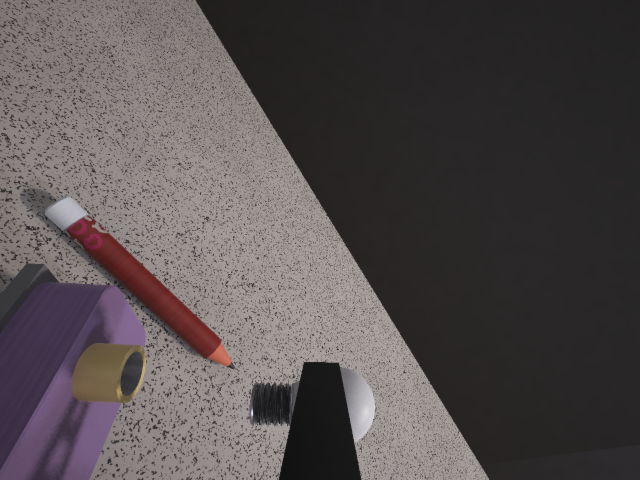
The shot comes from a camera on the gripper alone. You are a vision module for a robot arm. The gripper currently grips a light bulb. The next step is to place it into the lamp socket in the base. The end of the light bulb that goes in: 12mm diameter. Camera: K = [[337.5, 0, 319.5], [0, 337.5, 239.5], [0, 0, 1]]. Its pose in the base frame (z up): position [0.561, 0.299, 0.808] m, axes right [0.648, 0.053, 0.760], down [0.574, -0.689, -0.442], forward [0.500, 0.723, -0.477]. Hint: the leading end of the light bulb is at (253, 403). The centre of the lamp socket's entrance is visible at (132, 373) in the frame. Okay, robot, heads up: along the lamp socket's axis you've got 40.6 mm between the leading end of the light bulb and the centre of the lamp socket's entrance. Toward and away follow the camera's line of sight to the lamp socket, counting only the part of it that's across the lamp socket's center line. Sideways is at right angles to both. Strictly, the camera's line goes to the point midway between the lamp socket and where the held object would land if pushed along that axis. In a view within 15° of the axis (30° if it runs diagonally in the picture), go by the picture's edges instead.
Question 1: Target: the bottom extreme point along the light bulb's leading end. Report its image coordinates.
(251, 425)

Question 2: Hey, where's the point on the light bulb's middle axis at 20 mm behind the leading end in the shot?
(321, 404)

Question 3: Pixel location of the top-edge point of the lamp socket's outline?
(137, 351)

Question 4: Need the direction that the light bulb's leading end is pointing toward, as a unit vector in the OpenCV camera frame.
[-1.00, -0.01, 0.01]

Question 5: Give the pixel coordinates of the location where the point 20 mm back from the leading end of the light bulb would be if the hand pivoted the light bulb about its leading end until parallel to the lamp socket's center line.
(321, 406)

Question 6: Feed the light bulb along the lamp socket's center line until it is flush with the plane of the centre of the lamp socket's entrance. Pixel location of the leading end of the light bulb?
(112, 397)

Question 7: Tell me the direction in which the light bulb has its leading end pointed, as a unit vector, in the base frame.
[-0.65, -0.04, -0.76]

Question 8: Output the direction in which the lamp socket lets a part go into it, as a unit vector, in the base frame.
[-0.69, -0.03, -0.72]

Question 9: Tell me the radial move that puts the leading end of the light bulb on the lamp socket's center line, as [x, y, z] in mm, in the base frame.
[3.5, 9.4, -3.7]

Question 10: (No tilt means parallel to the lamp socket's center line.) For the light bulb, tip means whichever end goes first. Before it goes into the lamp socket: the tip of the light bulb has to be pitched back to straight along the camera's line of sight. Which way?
Toward the lens

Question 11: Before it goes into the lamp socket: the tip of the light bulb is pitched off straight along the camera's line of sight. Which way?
Away from the lens

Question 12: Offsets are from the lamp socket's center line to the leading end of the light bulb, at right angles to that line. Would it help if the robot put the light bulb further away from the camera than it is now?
Yes

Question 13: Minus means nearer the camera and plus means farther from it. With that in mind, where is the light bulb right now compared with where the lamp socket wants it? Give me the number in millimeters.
-8.2 mm

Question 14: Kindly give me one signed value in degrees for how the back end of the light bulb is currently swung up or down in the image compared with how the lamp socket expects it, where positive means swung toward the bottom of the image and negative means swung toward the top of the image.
-2°

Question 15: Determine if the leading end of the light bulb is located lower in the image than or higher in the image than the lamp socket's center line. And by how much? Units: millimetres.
6.9 mm lower

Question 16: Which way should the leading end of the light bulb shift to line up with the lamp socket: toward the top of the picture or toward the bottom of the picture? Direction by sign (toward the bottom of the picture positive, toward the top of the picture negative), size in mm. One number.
-6.9

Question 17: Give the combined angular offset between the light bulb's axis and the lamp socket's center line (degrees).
3
